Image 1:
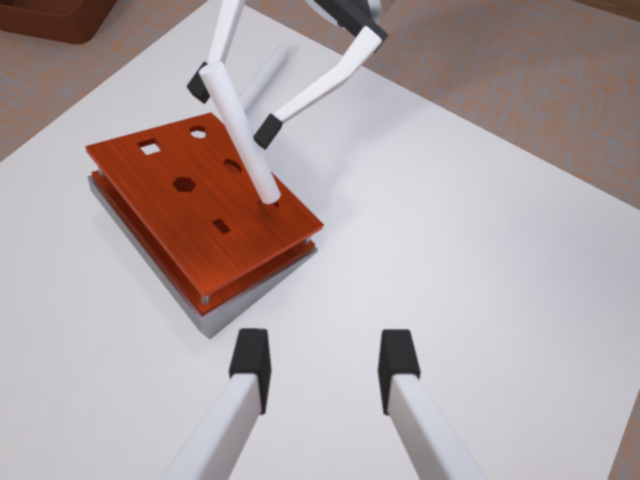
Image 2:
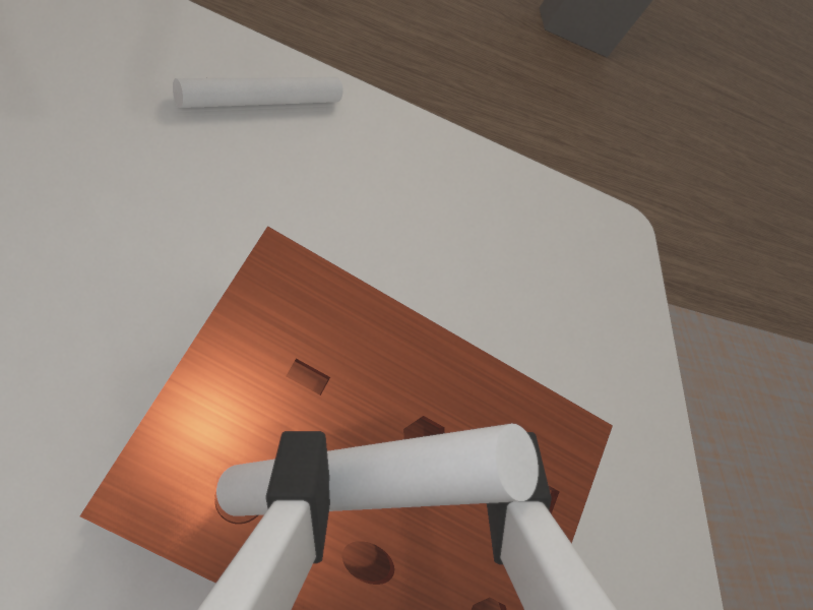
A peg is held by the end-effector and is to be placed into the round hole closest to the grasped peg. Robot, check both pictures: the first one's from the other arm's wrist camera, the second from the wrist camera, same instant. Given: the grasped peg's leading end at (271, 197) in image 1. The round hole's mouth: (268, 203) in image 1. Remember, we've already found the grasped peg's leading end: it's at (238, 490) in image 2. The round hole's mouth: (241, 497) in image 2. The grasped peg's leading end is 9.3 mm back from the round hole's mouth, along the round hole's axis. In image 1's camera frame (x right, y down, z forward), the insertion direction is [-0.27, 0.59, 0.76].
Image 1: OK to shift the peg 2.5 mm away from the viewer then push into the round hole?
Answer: No. Swing the peg's back end 31° to the right and 3° toward the viewer, pivoting on its tip. Then make that move, and push it straight in.
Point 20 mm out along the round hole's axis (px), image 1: (274, 182)
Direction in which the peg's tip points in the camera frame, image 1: [0.26, 0.67, 0.70]
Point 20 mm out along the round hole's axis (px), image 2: (242, 501)
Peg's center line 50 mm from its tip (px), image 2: (372, 476)
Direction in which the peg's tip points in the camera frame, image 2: [-0.73, 0.25, 0.64]
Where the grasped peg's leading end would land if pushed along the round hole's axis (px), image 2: (238, 488)
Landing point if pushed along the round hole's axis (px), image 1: (268, 206)
